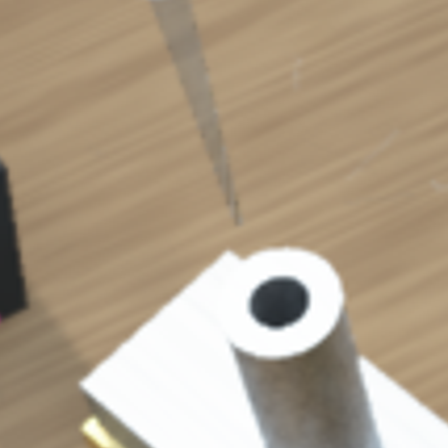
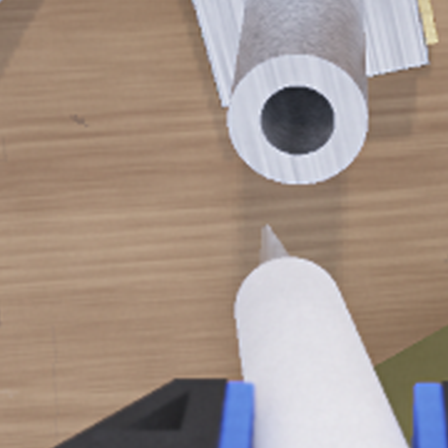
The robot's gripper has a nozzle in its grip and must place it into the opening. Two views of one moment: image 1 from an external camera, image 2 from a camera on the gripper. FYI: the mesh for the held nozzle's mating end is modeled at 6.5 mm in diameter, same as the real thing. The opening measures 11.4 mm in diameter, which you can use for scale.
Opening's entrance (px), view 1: (279, 302)
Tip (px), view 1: (239, 224)
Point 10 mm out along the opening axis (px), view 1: (269, 270)
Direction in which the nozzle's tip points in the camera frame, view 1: [0.23, 0.77, 0.60]
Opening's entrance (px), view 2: (297, 120)
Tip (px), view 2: (266, 230)
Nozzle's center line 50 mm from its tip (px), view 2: (288, 308)
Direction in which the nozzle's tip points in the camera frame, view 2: [-0.08, -0.22, 0.97]
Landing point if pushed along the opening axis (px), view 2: (274, 138)
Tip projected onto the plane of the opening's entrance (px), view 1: (270, 324)

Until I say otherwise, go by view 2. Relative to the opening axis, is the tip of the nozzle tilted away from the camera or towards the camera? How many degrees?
Away, 17°

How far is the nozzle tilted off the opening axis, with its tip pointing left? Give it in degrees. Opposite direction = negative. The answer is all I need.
4

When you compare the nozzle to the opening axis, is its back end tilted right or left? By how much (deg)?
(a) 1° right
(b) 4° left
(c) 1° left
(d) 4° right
d

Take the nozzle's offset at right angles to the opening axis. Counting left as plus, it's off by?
3 mm

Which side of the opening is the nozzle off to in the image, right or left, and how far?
Left, 3 mm

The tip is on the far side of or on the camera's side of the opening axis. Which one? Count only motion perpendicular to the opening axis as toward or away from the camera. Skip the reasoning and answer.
Far side

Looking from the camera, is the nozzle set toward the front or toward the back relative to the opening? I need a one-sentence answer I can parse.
It is set toward the back.
